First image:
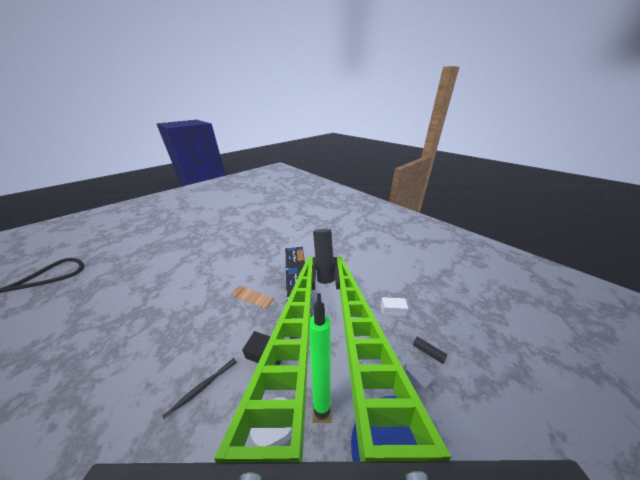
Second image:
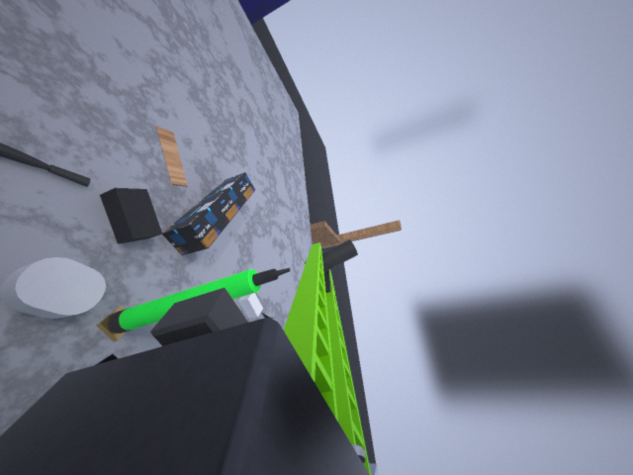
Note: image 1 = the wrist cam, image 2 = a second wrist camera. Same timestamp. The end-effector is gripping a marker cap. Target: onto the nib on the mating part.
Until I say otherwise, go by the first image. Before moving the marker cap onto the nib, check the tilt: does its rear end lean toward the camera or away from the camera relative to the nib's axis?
Away
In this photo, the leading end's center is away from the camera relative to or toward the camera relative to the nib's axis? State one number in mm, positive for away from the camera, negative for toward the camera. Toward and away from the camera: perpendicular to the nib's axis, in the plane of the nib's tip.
0.3
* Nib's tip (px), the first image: [318, 294]
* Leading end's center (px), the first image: [326, 280]
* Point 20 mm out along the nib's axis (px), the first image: [318, 268]
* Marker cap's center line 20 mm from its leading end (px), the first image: [323, 249]
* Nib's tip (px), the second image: [289, 269]
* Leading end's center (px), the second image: [308, 270]
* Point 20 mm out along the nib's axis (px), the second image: [319, 260]
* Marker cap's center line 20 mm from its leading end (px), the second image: [336, 256]
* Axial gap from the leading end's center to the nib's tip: 10.7 mm
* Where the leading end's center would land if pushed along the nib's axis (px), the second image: [292, 275]
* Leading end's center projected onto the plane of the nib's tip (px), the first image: [326, 293]
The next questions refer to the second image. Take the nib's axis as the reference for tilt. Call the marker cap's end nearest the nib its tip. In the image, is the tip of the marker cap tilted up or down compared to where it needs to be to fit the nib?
down
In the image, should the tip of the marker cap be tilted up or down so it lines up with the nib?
up
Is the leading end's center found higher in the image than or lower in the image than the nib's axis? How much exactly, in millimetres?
3.9 mm lower
